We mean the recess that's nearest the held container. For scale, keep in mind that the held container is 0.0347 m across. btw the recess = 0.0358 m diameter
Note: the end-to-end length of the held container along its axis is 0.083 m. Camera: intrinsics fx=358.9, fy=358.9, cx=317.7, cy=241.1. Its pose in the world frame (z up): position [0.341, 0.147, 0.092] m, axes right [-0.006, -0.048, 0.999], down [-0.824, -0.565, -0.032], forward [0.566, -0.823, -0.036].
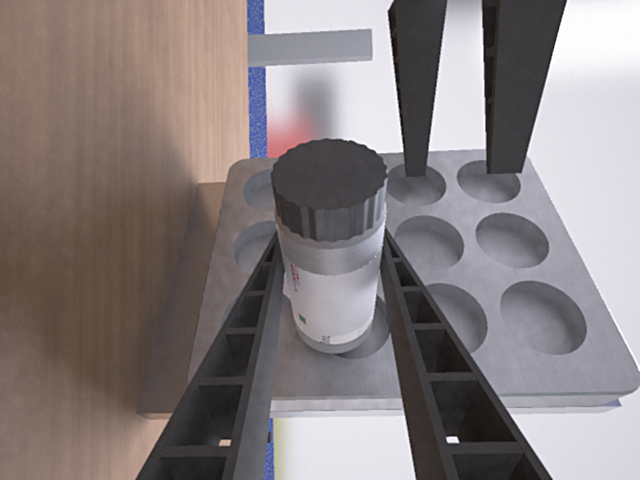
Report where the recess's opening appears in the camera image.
(351, 320)

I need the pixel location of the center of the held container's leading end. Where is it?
(333, 318)

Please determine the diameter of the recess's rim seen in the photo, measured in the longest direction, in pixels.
79 px

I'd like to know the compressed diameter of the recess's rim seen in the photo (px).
73 px

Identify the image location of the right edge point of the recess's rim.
(391, 321)

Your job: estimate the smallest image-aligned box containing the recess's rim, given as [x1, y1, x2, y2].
[312, 285, 391, 359]

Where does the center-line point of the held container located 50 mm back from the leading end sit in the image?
(331, 246)

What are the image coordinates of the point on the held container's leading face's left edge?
(300, 318)

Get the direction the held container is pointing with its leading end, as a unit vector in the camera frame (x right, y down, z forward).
[0.05, 0.67, 0.74]

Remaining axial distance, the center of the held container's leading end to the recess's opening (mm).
2 mm

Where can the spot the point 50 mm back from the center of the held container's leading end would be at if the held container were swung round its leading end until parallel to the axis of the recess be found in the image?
(331, 258)

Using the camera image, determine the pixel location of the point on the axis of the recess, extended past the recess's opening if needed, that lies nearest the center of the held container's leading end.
(351, 318)

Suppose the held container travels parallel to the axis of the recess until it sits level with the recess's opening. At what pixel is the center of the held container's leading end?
(333, 320)

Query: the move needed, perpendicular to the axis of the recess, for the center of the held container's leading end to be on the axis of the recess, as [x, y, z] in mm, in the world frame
[0.0, 0.0, 8.2]

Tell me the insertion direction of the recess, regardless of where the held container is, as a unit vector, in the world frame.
[-0.03, -1.00, 0.00]

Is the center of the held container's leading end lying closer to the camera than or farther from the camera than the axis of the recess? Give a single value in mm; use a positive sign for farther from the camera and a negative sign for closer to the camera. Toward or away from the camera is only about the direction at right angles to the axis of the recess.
-1

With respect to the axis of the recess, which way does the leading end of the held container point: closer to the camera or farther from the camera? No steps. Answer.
closer

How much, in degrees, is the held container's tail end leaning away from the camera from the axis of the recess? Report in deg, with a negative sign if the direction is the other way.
6

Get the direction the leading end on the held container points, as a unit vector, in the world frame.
[-0.13, -0.99, 0.00]

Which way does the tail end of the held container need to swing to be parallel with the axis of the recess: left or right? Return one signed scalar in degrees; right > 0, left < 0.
0
